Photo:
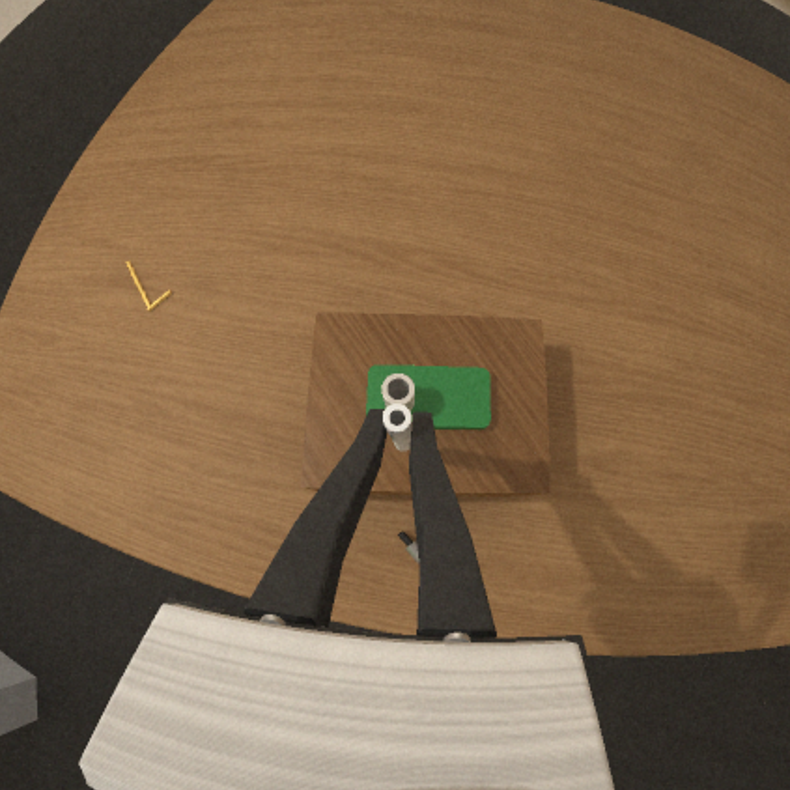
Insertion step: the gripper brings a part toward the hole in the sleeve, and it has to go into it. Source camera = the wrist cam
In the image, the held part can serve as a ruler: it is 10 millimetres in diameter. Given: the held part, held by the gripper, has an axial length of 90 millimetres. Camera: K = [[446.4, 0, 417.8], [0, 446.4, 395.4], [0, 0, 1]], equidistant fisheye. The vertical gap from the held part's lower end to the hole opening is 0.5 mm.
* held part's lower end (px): (403, 442)
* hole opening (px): (398, 388)
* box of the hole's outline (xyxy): [387, 378, 409, 399]
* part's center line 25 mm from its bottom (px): (402, 437)
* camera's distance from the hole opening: 24.9 cm
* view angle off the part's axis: 6°
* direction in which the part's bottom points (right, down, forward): [-0.01, 0.20, 0.98]
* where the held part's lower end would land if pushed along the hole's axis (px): (403, 442)
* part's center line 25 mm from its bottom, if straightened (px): (402, 434)
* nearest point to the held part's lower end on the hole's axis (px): (398, 388)
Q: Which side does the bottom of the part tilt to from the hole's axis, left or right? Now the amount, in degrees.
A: 0°
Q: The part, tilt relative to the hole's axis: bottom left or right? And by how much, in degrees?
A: 0°
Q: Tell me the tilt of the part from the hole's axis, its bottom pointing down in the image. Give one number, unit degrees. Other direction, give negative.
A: -4
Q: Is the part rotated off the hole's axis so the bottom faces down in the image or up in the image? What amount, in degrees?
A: 4° up
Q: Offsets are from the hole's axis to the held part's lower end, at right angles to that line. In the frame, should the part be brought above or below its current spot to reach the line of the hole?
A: Above
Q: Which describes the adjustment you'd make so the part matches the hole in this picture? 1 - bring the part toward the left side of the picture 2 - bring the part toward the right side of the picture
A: 1
